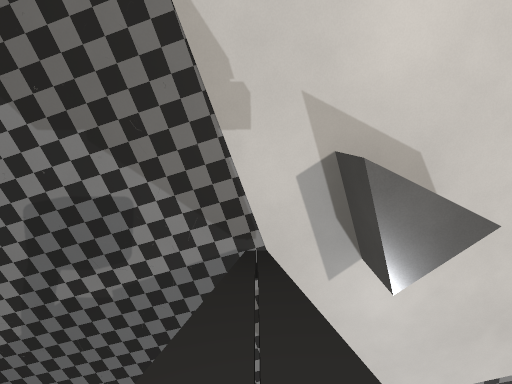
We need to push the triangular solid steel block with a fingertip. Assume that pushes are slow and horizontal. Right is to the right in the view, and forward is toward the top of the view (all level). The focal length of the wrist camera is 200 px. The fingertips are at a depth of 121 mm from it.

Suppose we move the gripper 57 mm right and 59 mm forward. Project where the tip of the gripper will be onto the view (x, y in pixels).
[365, 155]

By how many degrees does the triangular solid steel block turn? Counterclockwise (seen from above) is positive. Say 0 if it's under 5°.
-36
